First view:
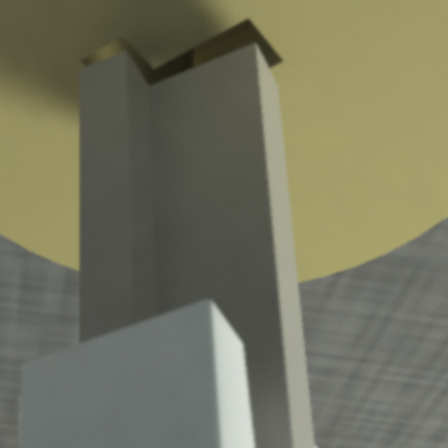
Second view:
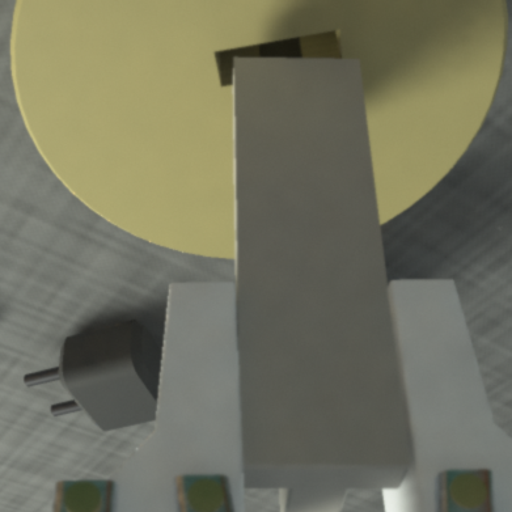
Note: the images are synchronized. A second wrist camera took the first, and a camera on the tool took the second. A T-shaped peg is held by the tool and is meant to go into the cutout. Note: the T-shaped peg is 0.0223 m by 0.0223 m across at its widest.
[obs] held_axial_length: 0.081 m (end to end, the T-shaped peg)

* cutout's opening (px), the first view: (195, 76)
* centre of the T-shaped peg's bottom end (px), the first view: (189, 92)
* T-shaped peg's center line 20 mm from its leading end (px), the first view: (196, 208)
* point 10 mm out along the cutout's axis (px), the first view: (192, 132)
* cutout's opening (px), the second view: (283, 94)
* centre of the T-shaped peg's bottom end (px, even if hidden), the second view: (291, 106)
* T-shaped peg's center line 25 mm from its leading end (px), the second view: (297, 205)
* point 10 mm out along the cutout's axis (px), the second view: (287, 127)
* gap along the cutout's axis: 3.9 mm
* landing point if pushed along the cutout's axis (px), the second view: (289, 93)
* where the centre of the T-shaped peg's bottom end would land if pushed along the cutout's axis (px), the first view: (191, 71)
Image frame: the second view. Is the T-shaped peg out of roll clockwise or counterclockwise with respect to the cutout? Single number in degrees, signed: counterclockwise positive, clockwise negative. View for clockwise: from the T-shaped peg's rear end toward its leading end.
-11
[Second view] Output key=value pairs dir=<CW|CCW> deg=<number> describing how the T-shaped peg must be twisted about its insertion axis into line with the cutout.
dir=CCW deg=11
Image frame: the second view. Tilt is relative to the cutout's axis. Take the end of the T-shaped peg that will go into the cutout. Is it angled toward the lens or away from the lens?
Toward the lens
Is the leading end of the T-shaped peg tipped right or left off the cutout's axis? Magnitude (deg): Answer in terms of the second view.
2° right
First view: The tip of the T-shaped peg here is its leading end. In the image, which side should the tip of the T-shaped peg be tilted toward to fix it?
Right
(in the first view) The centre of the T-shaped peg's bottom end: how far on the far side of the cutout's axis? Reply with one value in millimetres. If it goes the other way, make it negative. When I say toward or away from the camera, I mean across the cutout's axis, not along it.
-0.9
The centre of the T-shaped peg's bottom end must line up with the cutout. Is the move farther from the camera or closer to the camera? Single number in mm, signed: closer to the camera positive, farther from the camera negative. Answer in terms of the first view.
-0.9
